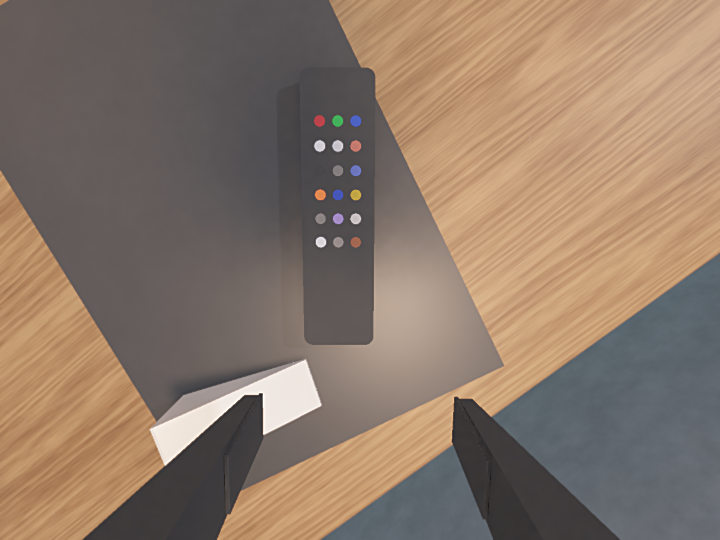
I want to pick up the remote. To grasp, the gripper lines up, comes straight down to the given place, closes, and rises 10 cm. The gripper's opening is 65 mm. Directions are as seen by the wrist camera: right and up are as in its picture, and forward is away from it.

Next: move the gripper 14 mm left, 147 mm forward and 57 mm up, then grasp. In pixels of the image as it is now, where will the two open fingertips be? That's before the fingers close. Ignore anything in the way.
[293, 259] and [384, 261]

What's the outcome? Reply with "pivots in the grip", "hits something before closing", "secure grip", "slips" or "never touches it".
secure grip

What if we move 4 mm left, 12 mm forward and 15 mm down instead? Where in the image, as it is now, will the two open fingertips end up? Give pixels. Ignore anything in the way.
[260, 443] and [433, 446]

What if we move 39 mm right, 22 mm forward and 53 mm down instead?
[374, 528] and [537, 531]
